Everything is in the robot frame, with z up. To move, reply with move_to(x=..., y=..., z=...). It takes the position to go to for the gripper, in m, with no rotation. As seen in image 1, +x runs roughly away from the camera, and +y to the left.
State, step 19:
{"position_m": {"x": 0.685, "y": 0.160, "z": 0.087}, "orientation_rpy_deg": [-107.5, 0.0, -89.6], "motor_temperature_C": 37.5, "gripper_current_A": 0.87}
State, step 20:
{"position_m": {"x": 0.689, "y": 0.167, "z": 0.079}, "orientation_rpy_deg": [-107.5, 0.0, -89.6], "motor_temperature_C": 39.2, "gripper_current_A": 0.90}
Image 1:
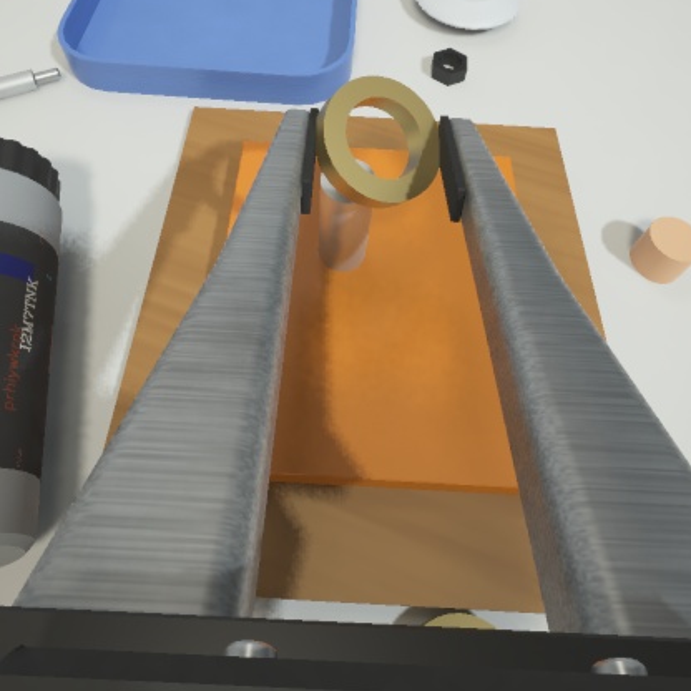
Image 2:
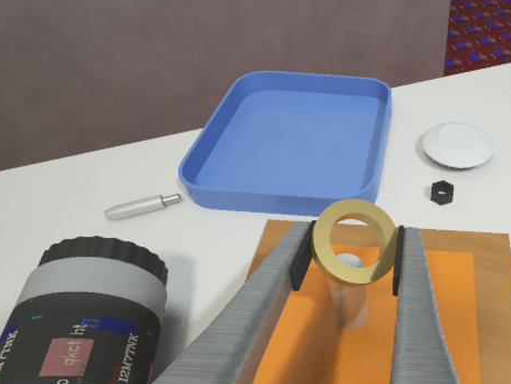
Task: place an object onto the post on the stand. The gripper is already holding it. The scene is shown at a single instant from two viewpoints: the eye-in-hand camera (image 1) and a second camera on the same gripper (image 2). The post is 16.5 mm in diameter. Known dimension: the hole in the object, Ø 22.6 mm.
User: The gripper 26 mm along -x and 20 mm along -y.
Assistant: move_to(x=0.663, y=0.147, z=0.079)

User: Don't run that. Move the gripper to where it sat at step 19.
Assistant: move_to(x=0.685, y=0.160, z=0.087)

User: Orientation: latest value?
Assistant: [-107.5, 0.0, -89.6]

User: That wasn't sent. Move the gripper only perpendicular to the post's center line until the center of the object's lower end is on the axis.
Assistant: move_to(x=0.690, y=0.173, z=0.079)
